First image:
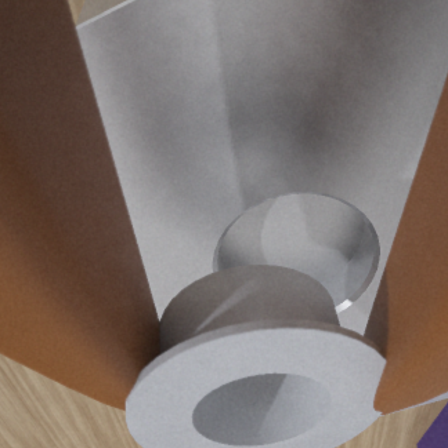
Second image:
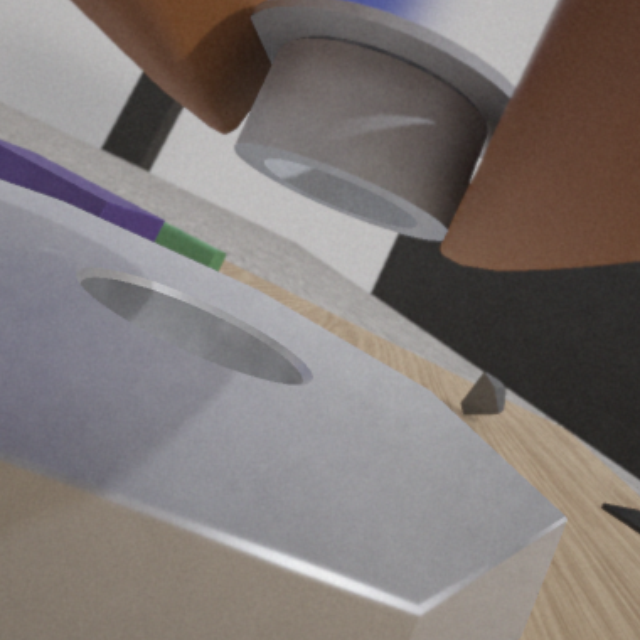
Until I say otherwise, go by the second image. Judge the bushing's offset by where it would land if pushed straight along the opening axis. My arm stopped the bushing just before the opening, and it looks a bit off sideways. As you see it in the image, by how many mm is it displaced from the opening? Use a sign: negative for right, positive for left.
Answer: -12.5 mm
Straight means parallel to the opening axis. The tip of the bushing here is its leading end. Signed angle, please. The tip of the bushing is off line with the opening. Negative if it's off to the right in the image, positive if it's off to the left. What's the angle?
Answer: -3°
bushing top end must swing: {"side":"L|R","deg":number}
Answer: {"side":"R","deg":3}
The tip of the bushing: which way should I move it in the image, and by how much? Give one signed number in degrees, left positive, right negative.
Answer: 3°
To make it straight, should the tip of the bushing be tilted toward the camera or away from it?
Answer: The tip should be tilted 6° away from the camera.
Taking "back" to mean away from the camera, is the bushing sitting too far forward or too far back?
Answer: too far forward
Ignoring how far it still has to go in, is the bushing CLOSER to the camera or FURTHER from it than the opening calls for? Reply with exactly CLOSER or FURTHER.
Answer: CLOSER
